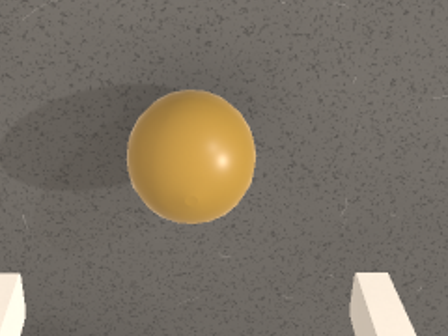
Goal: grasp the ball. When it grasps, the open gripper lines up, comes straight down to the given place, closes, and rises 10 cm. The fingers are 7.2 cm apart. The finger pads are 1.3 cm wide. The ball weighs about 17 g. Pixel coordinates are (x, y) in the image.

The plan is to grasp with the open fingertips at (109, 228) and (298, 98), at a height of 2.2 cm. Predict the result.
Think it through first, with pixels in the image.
Way in: clear.
The fingers overlap it by 1.6 cm from their tips.
Width at the pads: 3.6 cm
Once gripped, the pads press on it about 10° from head-on.
Weight: about 17 g
Center of mass: (191, 155), 0.3 cm horizontally from the middle of where it's gripped
The pads can hold that.
Answer: It's held firmly, and lifts cleanly.
